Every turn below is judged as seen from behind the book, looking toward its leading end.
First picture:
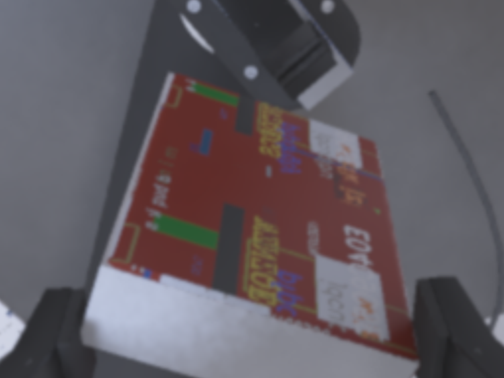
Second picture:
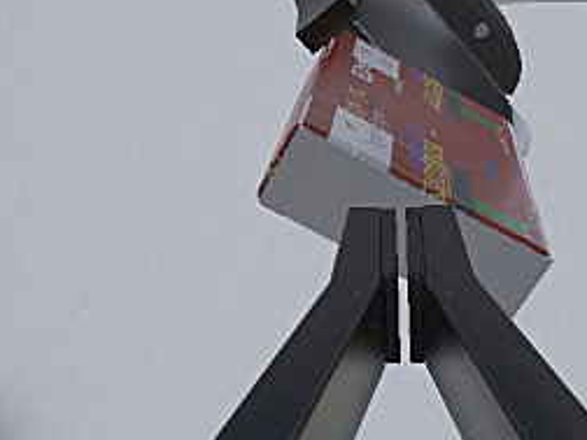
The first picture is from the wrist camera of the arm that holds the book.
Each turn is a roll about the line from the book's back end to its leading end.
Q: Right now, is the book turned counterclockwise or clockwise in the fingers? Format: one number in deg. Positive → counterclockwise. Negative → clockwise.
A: -21

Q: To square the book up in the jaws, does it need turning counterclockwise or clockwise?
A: counterclockwise
